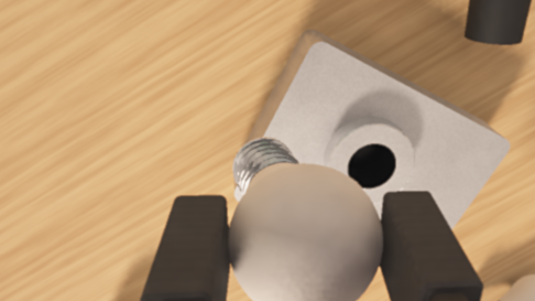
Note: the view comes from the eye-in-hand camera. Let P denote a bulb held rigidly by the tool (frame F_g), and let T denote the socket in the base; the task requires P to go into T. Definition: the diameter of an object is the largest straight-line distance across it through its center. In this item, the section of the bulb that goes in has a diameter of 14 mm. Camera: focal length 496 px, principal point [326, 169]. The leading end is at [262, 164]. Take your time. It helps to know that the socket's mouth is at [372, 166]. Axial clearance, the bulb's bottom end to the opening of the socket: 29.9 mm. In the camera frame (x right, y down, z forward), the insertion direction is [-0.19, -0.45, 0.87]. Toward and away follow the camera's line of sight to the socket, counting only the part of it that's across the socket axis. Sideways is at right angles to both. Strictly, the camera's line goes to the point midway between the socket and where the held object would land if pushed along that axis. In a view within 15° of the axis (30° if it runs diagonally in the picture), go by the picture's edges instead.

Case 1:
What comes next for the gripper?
Swing the bulb's tail end 9° left and 4° to the near side, pivoting on its leading end. Shift the bulb 26 mm right and 30 mm to the far side. Then push it straight in.
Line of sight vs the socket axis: 31°
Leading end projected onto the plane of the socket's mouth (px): [254, 115]
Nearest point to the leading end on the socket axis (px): [403, 219]
